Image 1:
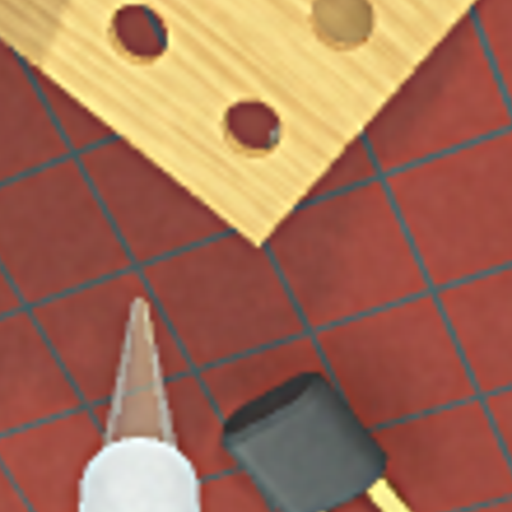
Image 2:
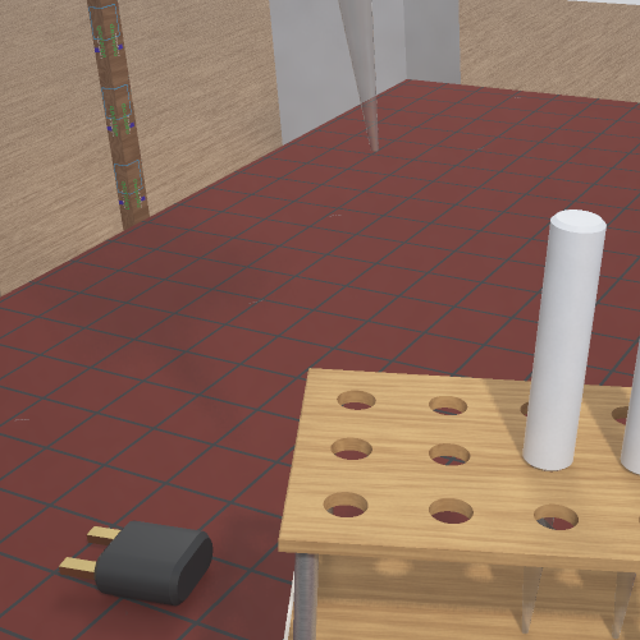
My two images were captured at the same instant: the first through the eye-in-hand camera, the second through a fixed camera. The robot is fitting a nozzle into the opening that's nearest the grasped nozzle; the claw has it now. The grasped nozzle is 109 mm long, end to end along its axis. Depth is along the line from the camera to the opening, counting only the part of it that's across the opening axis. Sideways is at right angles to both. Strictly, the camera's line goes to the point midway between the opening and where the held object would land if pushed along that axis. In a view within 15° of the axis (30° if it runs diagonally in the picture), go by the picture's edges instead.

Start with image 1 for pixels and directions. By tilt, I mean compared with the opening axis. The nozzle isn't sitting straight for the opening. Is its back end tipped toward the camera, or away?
Toward
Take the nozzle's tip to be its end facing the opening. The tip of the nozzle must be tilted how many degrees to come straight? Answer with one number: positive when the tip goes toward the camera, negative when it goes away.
+14°
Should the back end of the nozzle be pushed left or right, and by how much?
Left, 11°
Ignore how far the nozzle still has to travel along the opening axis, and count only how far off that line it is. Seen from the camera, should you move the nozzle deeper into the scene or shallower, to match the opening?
Deeper
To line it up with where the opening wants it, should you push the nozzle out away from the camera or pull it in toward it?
Push out
